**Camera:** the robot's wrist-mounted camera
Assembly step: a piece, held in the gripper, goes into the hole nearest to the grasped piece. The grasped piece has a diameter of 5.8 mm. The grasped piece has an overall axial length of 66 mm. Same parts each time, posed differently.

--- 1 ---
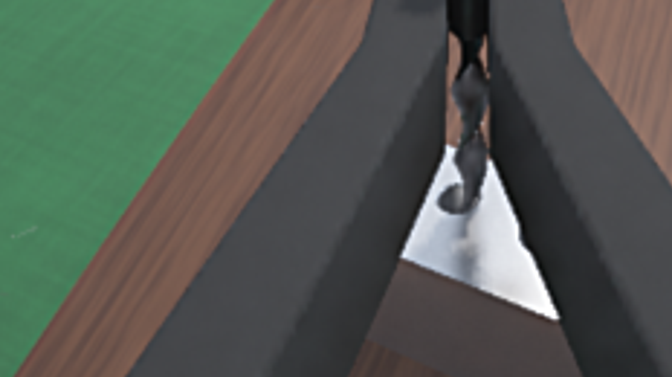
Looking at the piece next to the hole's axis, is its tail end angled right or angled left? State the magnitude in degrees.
Left, 1°
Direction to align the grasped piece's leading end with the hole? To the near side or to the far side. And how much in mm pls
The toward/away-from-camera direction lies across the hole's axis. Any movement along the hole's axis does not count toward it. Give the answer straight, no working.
Far side, 2 mm
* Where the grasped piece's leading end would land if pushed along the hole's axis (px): (470, 208)

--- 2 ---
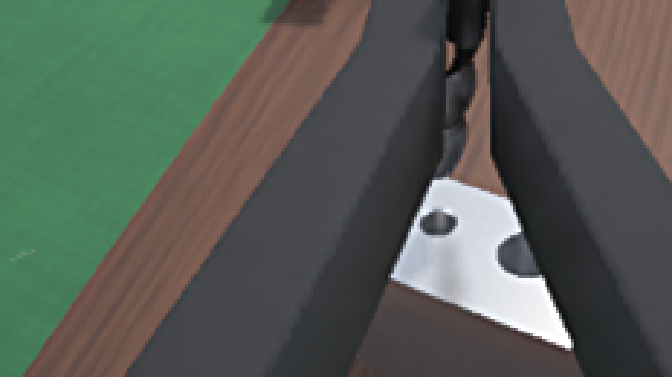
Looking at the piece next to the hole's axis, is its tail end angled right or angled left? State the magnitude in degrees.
Right, 4°
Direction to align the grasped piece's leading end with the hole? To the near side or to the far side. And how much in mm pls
Near side, 3 mm
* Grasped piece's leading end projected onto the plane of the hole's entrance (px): (446, 209)

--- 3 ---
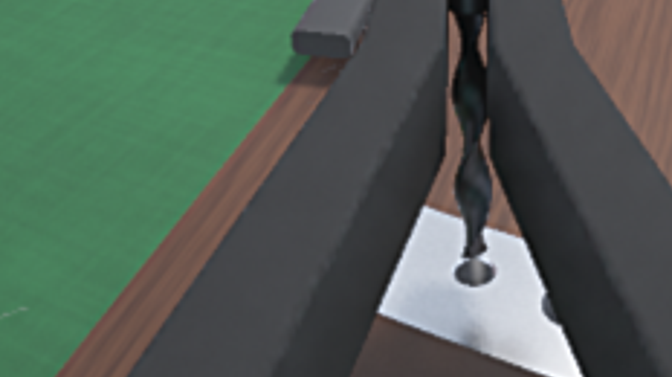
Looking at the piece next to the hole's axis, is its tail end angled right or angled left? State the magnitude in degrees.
Left, 2°
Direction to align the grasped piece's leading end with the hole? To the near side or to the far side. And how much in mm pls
Far side, 6 mm
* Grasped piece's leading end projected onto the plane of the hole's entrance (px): (474, 296)

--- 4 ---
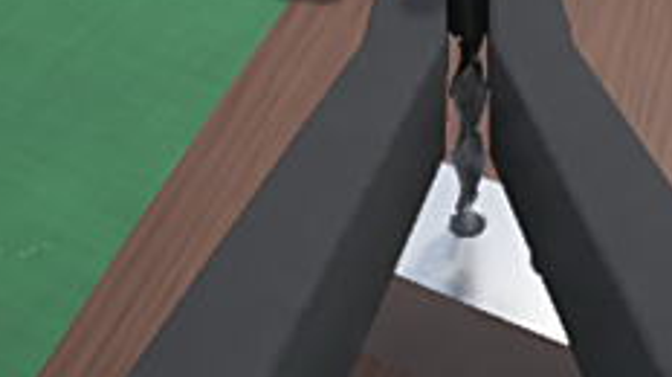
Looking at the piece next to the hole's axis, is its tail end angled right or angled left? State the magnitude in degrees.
0°
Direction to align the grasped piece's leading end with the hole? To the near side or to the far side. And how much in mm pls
0 mm
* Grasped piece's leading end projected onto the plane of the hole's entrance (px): (466, 222)

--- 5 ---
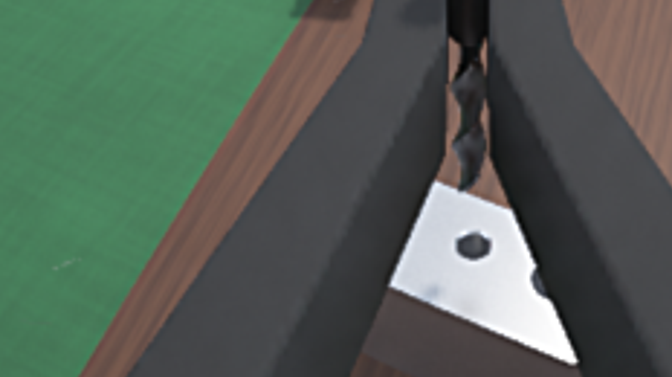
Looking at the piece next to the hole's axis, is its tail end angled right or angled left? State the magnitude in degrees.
0°
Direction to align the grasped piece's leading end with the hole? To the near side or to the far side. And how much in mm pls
Far side, 1 mm
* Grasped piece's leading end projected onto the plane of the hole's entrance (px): (468, 248)

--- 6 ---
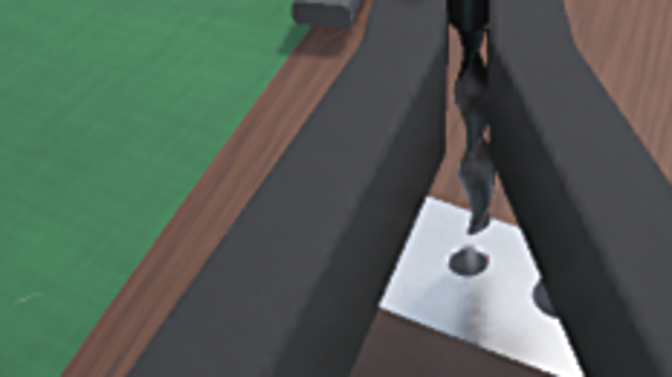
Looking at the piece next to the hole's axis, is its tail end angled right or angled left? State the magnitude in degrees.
Left, 2°
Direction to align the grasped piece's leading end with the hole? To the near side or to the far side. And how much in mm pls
Near side, 1 mm
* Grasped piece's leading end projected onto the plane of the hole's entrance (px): (479, 257)

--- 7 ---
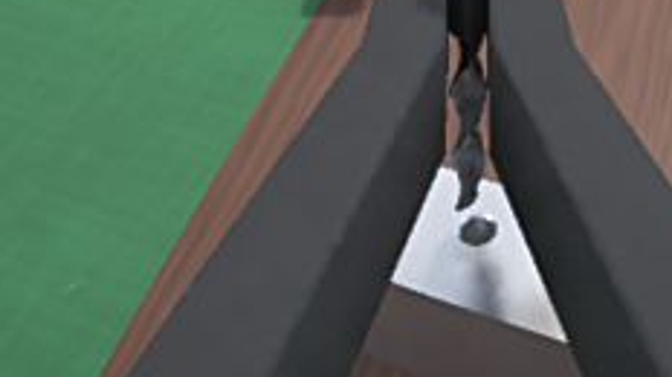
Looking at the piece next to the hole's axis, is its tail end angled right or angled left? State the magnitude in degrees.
Right, 7°
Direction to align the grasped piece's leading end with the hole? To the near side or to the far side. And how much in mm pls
Near side, 2 mm
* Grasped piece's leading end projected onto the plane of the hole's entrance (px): (470, 221)

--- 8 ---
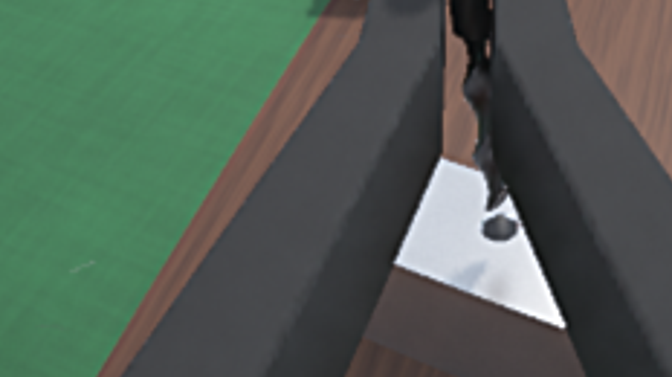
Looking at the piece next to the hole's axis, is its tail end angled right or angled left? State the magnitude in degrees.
Left, 4°
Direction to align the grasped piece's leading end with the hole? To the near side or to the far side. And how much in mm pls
Far side, 4 mm
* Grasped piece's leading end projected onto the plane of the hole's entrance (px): (498, 243)
